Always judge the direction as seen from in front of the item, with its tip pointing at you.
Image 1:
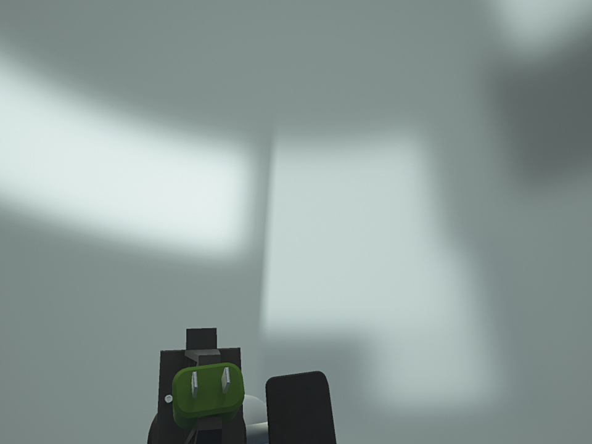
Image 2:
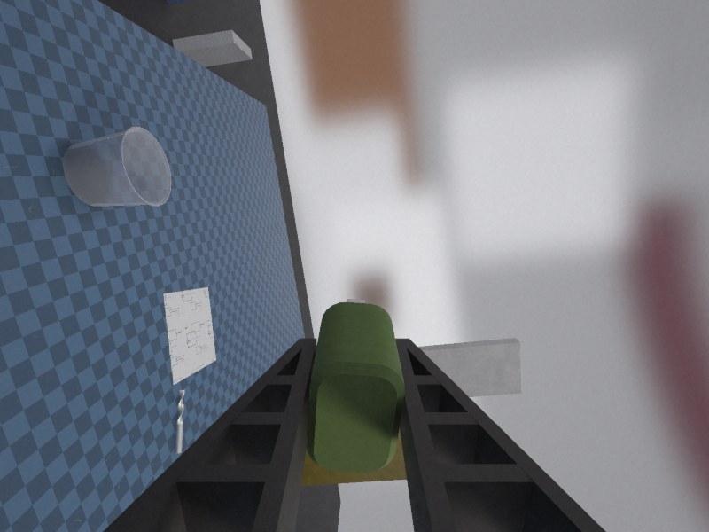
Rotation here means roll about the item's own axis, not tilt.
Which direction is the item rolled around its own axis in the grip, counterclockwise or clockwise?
counterclockwise
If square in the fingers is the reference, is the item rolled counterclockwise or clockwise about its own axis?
counterclockwise
